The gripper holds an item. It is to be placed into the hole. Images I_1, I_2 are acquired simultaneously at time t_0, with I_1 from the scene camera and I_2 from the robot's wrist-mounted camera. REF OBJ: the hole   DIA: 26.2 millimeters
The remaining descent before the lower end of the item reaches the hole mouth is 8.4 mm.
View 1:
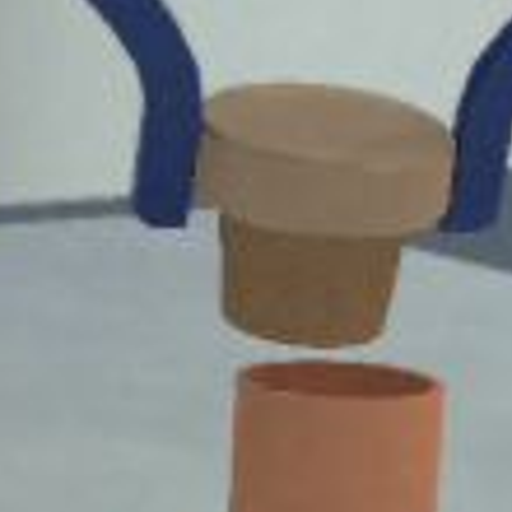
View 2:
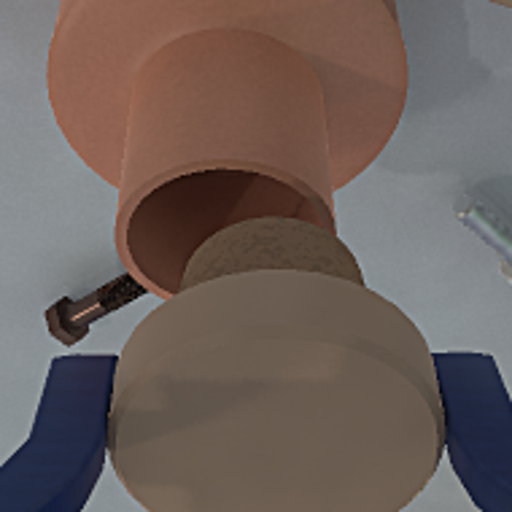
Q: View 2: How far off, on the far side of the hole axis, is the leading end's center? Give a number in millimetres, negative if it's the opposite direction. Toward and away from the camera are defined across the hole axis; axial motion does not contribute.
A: 0.2
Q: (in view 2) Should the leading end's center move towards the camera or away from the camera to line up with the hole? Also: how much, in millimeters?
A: Towards, 0.2 mm
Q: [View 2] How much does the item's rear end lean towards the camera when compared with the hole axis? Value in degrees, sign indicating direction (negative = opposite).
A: 10
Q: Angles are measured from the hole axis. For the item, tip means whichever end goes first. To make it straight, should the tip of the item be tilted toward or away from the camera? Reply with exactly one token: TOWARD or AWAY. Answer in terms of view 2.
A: TOWARD
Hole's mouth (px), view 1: (340, 379)
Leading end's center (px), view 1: (302, 318)
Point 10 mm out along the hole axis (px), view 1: (345, 308)
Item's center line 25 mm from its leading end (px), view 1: (322, 144)
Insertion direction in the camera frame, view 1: [-0.06, 0.94, 0.34]
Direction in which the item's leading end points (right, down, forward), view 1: [-0.11, 0.87, 0.48]
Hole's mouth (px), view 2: (225, 241)
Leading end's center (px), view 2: (272, 290)
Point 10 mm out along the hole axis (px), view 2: (224, 299)
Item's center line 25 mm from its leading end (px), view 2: (276, 434)
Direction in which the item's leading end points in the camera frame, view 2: [0.01, -0.47, 0.88]
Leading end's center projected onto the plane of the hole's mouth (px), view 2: (270, 242)
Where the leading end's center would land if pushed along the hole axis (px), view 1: (299, 379)
